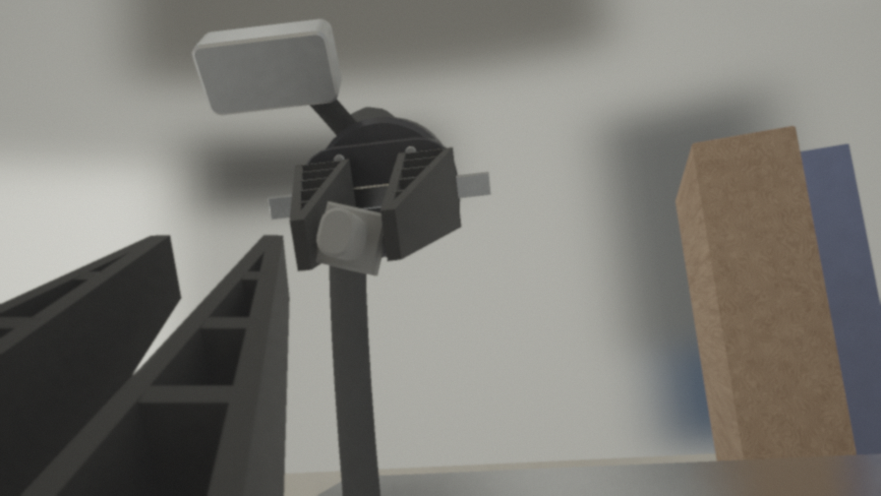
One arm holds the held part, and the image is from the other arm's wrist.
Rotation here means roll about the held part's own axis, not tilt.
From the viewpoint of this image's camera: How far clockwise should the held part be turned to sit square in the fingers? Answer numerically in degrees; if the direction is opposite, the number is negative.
-19
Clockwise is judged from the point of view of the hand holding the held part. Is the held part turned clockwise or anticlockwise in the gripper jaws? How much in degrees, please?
Anticlockwise, 19°
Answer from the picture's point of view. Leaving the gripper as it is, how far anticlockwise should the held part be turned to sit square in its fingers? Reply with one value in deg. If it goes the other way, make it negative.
19
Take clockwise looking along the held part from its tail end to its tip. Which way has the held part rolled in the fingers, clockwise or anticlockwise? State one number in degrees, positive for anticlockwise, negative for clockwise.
19
